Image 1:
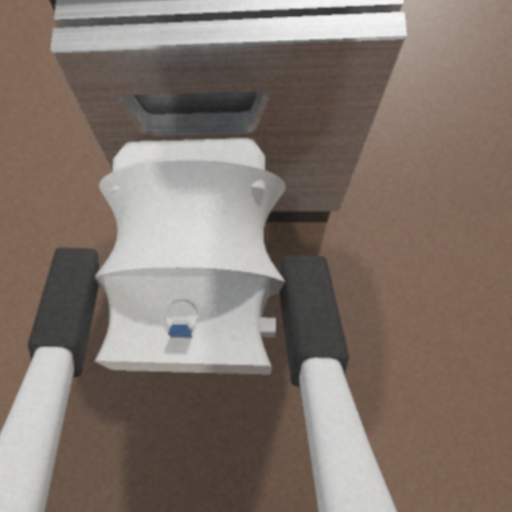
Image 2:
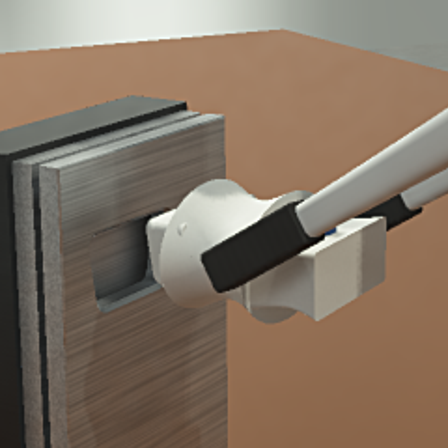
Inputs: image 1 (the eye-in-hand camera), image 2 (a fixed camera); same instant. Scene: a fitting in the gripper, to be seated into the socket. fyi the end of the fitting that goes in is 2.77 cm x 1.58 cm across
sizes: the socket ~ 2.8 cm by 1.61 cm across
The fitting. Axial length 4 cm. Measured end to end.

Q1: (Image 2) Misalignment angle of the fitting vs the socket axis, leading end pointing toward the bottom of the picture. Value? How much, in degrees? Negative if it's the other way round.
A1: 0
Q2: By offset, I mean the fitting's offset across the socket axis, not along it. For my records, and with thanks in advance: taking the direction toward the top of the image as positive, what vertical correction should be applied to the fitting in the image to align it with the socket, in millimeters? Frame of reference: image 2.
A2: -6 mm
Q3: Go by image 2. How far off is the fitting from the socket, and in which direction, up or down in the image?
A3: 6 mm up
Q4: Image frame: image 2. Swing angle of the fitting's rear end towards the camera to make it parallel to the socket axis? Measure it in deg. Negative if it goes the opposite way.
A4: 0
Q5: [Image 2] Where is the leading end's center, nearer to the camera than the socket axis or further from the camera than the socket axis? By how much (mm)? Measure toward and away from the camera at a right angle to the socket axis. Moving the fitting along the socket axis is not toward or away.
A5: nearer, 2 mm
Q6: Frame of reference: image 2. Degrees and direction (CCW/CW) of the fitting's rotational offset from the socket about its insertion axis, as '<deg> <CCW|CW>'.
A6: 2 CCW
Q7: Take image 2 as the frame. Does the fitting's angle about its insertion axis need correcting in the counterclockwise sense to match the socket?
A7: No.
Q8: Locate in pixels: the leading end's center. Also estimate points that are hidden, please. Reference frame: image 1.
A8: [191, 156]
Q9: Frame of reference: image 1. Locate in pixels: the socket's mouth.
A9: [194, 115]
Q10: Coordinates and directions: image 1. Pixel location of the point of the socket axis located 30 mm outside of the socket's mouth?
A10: [190, 252]
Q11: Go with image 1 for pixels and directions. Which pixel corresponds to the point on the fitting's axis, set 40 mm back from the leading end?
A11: [185, 366]
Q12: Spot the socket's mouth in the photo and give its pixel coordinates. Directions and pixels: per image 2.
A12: [132, 260]
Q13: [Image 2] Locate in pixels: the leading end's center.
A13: [181, 238]
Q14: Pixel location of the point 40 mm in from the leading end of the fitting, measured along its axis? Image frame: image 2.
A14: [350, 267]
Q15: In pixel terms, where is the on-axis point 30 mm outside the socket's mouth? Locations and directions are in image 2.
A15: [252, 281]
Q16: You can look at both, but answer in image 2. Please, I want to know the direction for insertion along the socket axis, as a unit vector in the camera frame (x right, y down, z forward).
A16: [-0.84, -0.15, 0.52]
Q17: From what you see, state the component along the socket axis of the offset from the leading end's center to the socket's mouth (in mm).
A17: 12 mm
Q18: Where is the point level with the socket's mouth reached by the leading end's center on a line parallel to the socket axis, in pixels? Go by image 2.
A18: [132, 230]
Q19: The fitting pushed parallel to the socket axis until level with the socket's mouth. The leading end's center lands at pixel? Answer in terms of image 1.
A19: [193, 99]
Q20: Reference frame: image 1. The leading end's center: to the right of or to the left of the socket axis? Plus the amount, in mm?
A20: 0 mm
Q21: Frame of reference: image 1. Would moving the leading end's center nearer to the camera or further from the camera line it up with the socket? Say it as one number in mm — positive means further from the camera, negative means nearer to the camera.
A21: 6
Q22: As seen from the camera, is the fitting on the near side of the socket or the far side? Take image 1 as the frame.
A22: near
